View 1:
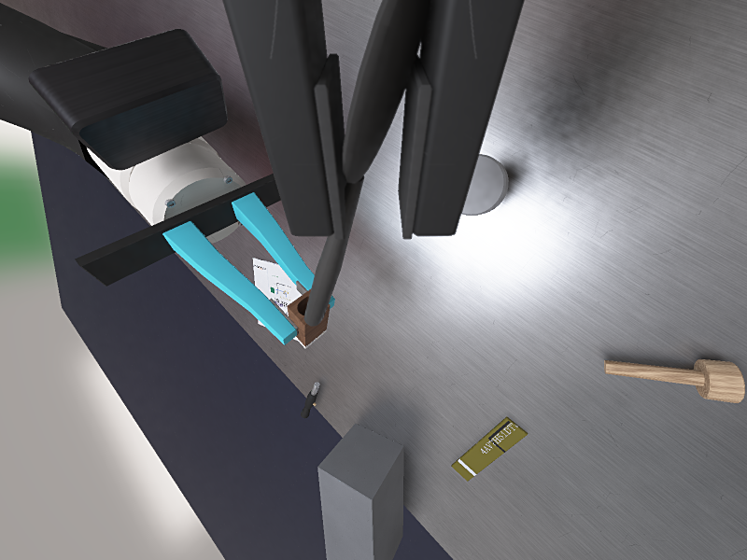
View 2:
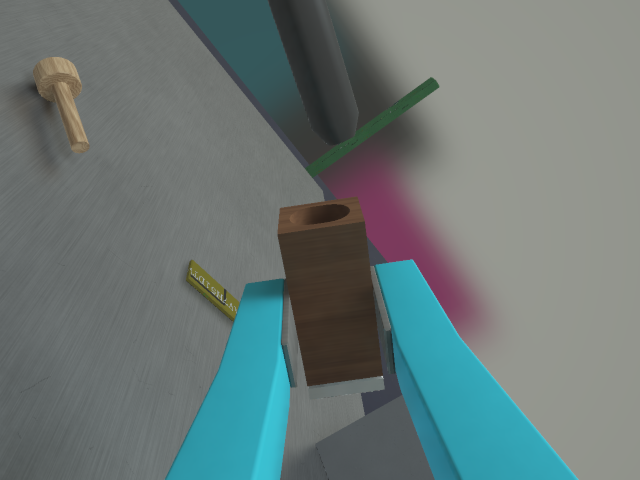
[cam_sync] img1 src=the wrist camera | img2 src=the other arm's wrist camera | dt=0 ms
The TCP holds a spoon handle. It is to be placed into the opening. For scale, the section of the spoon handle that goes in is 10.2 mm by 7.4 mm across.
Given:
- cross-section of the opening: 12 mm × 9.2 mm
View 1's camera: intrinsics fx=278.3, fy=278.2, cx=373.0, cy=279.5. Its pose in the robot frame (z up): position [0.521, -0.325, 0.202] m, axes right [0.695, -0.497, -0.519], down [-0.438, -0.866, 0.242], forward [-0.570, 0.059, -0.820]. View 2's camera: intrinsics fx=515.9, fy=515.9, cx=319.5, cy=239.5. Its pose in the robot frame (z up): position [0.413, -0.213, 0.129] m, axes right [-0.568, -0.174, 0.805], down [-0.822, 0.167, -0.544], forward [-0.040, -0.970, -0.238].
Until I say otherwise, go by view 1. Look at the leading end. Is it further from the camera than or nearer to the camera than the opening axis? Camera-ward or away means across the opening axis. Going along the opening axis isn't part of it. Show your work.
View 1: leading end at (313, 320), opening at (308, 305)
View 2: leading end at (341, 139), opening at (319, 214)
Let g be the gap along the axis, d the offset away from view 1's camera, and s the offset to the right in view 1
s ≈ 2.1 mm
In view 1 it looks -6.6 mm out along the axis: 0.42 g + 0.91 d - 0.02 s = -6.6
In view 2 it looks 14.4 mm out along the axis: 0.93 g - 0.28 d + 0.25 s = 14.4
Solving: g = 11.2 mm, d = -12.4 mm
Answer: Nearer

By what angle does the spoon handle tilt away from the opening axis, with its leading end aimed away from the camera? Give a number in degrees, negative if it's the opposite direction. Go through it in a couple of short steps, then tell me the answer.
Leading end at (313, 320)
50 mm back along its center line: (336, 243)
If it were straight, that would be at (315, 256)
The difference has a component of 16.1 px further from the camera
At about 2.7 px/mm, that's 16.1 / 2.7 = 6.0 mm
Its back end leans asin(6.0 / 50) = 7° that way, so its leading end points nearer to the camera
Answer: -7

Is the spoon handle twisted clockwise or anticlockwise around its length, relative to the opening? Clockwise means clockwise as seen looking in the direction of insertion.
Anticlockwise

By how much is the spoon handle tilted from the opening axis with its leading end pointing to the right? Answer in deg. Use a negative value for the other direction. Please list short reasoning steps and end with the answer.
Leading end at (313, 320)
50 mm back along its center line: (336, 243)
If it were straight, that would be at (315, 256)
The difference has a component of 21.7 px to the right
At about 3.36 px/mm, that's 21.7 / 3.36 = 6.5 mm
Its back end leans asin(6.5 / 50) = 7° that way, so its leading end points to the left
Answer: -7

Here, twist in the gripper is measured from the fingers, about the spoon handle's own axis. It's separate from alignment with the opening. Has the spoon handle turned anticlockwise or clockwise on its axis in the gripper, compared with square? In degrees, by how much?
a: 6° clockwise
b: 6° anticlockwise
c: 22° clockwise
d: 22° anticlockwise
c

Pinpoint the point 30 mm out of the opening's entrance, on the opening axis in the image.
(308, 275)

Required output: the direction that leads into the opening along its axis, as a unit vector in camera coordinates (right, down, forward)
[-0.20, 0.49, 0.85]

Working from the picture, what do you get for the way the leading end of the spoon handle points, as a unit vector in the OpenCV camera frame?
[-0.31, 0.59, 0.75]

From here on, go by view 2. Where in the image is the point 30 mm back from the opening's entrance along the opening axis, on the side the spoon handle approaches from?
(294, 53)

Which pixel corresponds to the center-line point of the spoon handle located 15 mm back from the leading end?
(317, 66)

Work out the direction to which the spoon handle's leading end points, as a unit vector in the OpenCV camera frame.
[0.31, 0.85, 0.41]

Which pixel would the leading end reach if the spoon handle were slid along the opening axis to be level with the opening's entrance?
(347, 191)

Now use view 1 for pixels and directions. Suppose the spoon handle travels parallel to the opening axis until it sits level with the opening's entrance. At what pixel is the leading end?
(312, 329)

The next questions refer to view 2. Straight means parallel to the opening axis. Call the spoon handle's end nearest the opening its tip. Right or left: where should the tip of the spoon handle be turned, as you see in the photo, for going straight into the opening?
left
